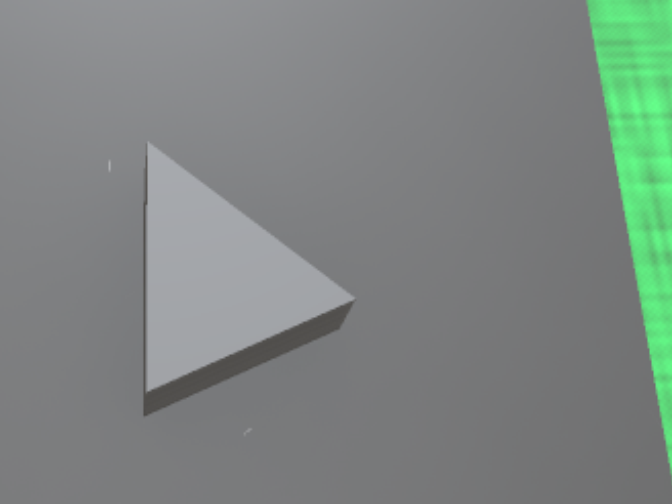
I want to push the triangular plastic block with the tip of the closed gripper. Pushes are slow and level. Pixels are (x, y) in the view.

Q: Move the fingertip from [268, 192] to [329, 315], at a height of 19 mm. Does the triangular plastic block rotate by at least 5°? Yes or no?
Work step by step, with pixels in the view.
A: In the view, it goes mostly down.
The center of mass is at [212, 290]. Projected to the push's height, it's at [214, 279].
The push's line passes right of the center of mass.
Pushing down, right of the center of mass, turns it clockwise.
Answer: Yes
